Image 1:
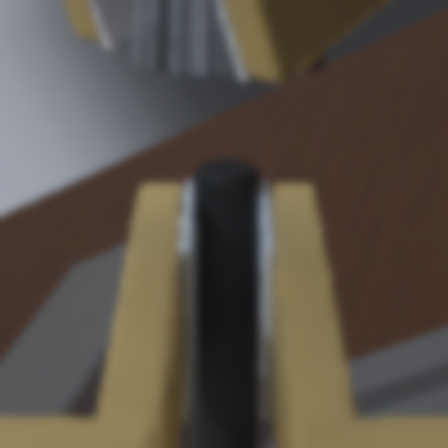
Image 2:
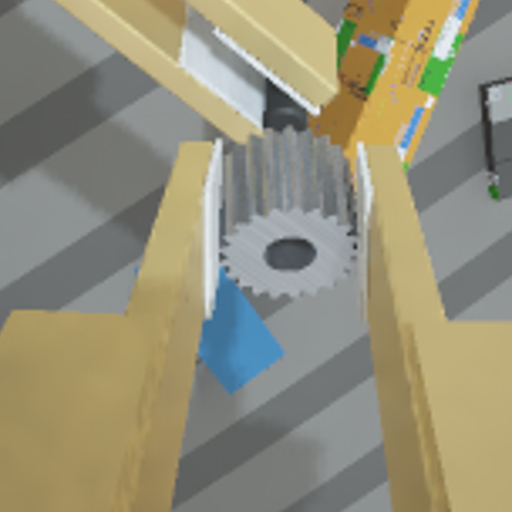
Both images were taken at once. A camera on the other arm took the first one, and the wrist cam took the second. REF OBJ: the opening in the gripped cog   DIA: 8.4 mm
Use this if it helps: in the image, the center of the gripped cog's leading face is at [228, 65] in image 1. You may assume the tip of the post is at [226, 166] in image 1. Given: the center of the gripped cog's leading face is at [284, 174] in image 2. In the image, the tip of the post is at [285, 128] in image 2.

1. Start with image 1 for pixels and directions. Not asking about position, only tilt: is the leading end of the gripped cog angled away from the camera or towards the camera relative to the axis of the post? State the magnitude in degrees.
towards, 7.0°

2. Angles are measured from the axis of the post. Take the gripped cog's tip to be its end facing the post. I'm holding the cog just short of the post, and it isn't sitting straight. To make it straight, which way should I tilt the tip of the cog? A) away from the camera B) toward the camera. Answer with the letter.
A

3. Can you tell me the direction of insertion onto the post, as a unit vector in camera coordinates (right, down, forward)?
[0.00, 0.97, 0.23]

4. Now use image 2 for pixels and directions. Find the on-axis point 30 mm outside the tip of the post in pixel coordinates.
[282, 247]

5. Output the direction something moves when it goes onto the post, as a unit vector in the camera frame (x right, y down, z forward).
[0.01, -0.58, 0.81]

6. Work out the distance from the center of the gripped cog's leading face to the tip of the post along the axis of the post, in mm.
12 mm

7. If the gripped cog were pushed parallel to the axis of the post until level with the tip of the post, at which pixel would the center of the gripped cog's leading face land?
[285, 129]

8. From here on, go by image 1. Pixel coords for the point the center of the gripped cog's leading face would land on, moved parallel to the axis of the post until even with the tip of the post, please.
[228, 166]
